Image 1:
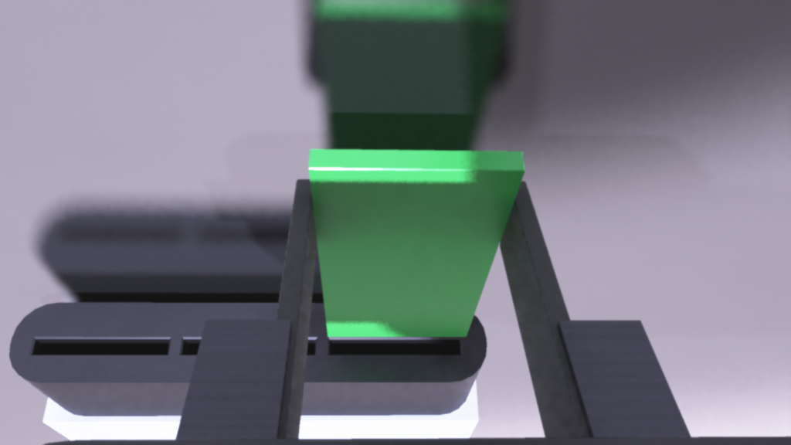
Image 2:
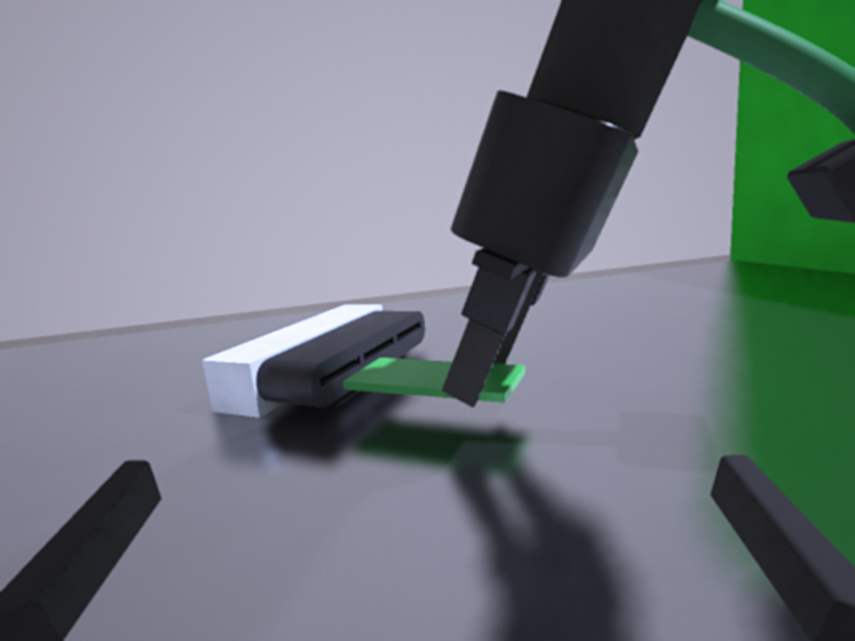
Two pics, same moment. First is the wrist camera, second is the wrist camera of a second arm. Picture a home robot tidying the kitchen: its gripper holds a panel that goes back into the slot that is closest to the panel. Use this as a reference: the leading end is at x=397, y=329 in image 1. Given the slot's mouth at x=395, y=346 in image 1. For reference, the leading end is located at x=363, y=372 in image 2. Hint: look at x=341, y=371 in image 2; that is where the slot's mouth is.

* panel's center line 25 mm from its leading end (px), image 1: x=401, y=297
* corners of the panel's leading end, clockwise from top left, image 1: x=328, y=322, x=465, y=322, x=466, y=337, x=327, y=336
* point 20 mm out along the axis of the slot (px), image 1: x=397, y=323
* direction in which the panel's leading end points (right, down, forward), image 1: [-0.04, 0.49, 0.87]
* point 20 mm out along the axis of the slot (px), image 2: x=370, y=373
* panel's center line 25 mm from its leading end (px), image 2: x=399, y=374
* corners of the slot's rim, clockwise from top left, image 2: x=320, y=379, x=359, y=356, x=360, y=363, x=321, y=387
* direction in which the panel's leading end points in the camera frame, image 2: [-0.91, -0.01, 0.42]
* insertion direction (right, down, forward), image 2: [-0.91, -0.01, 0.42]
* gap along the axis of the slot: 15.1 mm
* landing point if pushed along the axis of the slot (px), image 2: x=341, y=371
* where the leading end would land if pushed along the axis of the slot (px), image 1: x=395, y=346

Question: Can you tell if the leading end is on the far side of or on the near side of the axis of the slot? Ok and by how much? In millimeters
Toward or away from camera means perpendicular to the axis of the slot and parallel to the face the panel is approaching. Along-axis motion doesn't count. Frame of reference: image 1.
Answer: 0.0 mm
